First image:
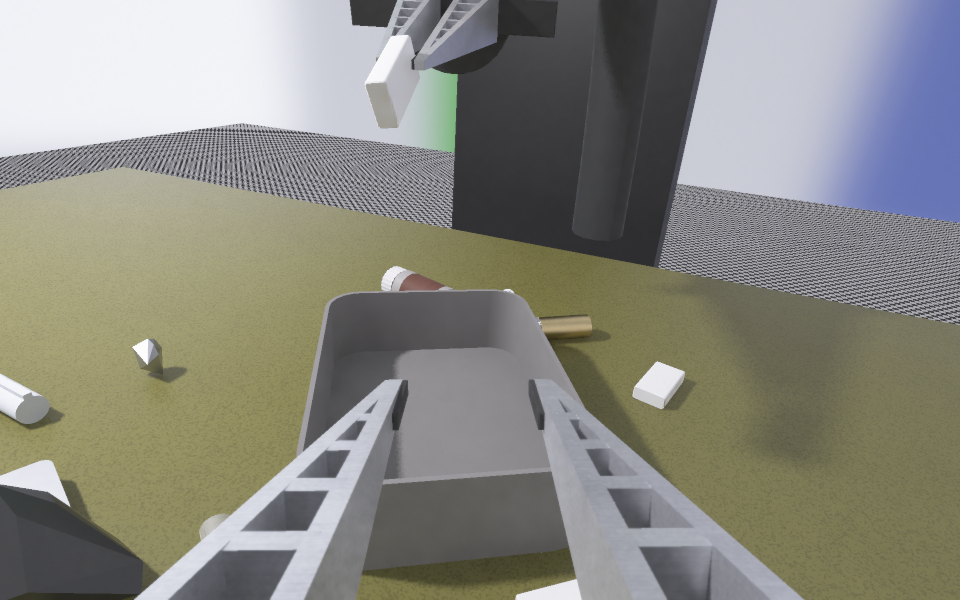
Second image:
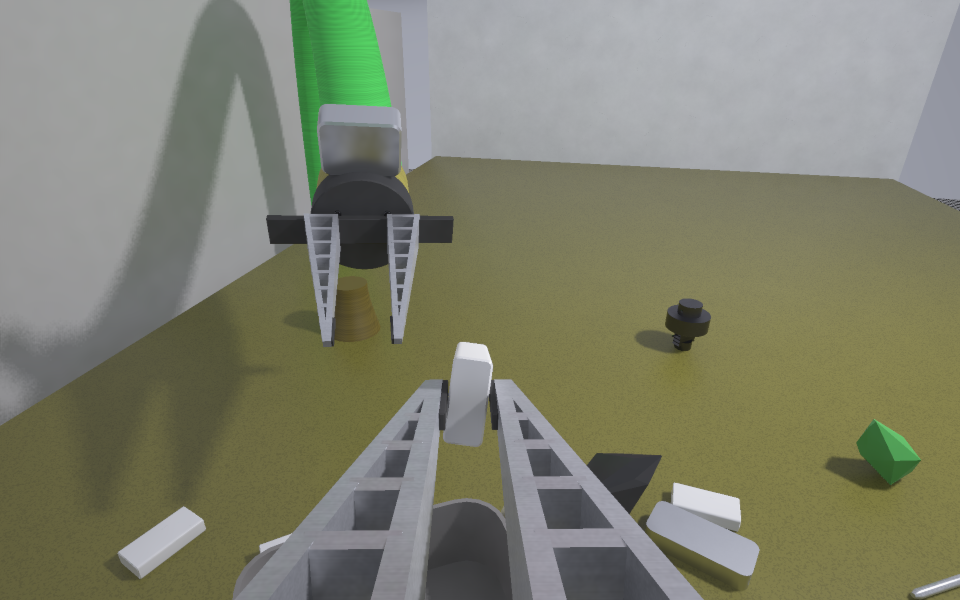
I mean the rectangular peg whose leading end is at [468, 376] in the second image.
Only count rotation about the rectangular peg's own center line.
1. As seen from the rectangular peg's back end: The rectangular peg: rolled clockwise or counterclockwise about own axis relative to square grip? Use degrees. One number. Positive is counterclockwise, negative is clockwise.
-8
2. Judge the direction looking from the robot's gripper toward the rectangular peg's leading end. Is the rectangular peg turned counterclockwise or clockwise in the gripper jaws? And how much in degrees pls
8° clockwise
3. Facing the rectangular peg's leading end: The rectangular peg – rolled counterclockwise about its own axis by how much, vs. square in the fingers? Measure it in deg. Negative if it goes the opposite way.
8
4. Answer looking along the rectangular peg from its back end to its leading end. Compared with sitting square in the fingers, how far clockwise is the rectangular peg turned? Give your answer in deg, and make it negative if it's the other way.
8
